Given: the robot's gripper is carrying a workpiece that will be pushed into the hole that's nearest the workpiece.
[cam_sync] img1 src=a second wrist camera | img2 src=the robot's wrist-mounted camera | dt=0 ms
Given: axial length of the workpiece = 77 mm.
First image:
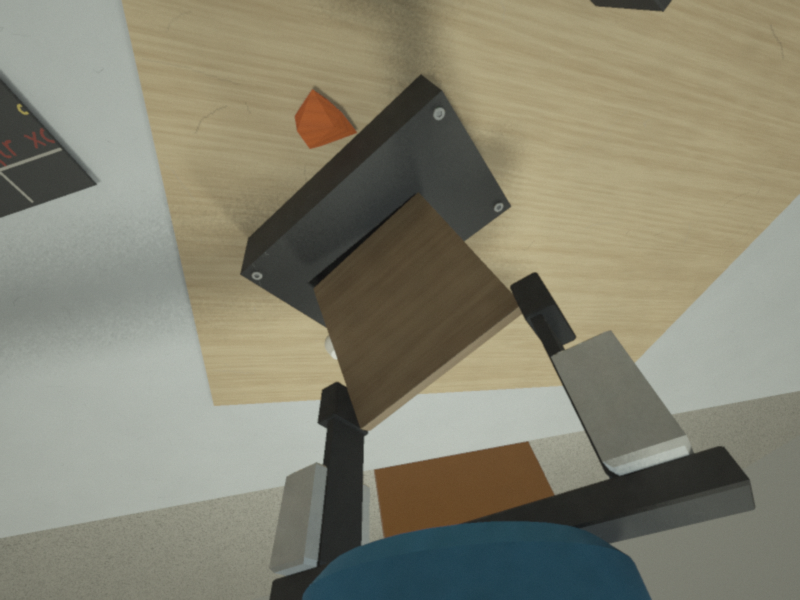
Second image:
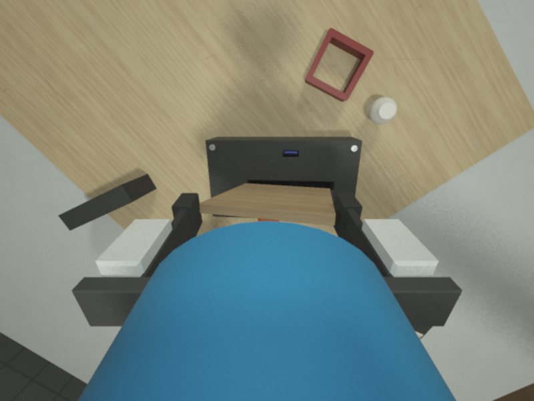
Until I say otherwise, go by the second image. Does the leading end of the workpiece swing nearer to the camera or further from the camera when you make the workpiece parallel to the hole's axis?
nearer

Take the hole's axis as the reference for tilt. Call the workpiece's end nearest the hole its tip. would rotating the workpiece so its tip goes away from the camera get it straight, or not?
no

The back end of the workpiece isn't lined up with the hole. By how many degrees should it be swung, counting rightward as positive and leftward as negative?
+7.3°

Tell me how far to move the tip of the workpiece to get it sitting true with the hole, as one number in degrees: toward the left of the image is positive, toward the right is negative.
7.3°

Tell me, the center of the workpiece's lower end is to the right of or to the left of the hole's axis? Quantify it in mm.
3 mm left

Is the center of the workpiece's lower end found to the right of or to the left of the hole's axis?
left

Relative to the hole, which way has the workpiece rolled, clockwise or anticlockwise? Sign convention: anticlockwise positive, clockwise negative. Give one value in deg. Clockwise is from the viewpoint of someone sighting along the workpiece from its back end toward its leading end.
-0.8

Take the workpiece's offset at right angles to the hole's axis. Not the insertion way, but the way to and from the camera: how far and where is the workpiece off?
2 mm too far from the camera
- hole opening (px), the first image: (363, 246)
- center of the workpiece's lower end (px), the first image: (367, 245)
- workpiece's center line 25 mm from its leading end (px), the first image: (385, 277)
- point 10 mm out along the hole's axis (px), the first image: (365, 257)
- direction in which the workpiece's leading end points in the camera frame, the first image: [-0.38, -0.65, 0.66]
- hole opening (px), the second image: (289, 185)
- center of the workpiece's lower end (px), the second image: (285, 189)
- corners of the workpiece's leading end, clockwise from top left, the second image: (245, 183), (329, 188), (329, 195), (245, 189)
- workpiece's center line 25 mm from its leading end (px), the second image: (280, 194)
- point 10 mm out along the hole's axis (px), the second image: (289, 189)
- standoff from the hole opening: 5 mm
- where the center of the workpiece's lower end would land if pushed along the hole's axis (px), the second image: (285, 187)
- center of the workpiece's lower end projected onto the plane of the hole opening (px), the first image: (365, 239)
